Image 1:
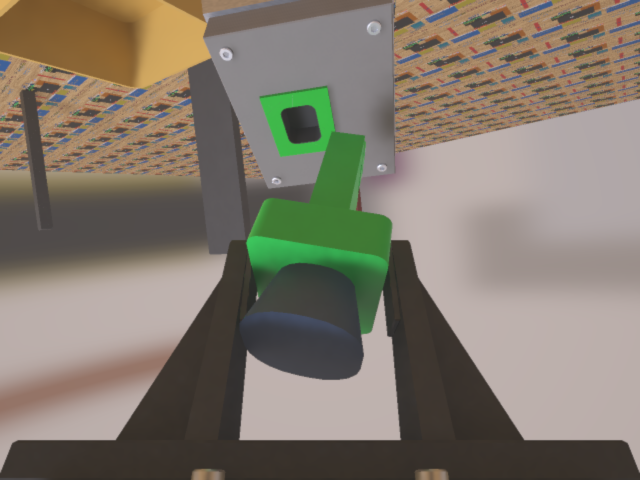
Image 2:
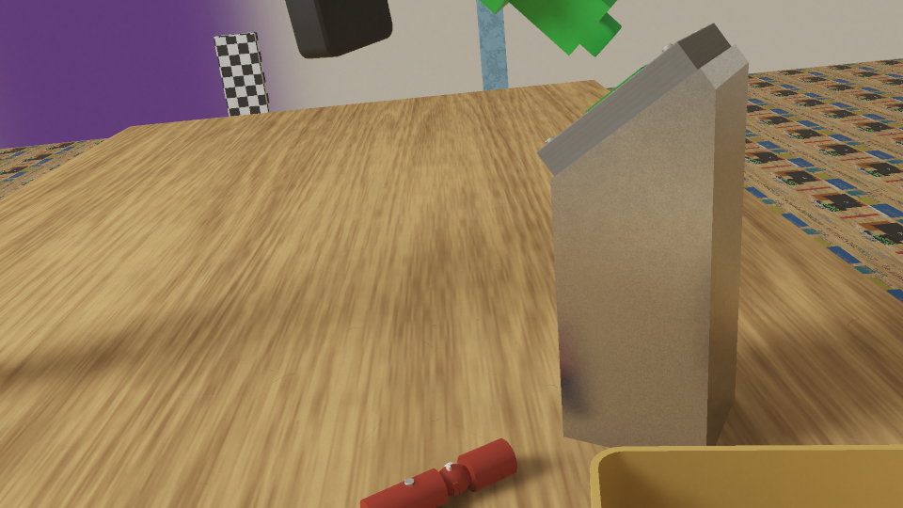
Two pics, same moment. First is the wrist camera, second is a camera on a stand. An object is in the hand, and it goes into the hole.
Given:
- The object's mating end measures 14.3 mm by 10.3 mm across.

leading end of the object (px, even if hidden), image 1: (349, 154)
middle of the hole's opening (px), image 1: (301, 125)
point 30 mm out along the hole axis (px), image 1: (299, 187)
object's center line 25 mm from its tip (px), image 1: (336, 206)
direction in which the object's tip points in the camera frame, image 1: [0.20, -0.75, 0.63]
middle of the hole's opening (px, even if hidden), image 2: (621, 84)
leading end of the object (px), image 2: (608, 42)
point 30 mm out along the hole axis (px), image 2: (576, 23)
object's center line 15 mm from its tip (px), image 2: (581, 17)
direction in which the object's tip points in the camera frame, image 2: [0.75, 0.66, 0.05]
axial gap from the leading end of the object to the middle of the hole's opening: 18.1 mm
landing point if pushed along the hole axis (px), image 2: (634, 77)
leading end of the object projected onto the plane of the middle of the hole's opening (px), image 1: (347, 118)

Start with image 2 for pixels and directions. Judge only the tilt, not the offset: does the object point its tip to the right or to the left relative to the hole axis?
right

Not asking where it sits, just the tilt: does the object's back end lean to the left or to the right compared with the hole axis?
left

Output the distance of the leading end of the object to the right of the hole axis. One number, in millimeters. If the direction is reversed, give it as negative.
+5.7

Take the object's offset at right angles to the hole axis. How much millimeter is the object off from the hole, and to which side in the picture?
5.7 mm to the right

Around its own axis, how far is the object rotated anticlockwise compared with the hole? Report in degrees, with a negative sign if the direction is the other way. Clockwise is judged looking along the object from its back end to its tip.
-10

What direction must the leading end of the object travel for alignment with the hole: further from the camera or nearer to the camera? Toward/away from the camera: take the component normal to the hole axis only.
nearer

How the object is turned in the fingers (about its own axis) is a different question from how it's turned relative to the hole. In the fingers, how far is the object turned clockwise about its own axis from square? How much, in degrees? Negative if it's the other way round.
+1

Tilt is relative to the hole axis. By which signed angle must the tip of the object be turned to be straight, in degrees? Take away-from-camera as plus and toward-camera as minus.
-7°

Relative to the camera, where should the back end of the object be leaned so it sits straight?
Away from the camera
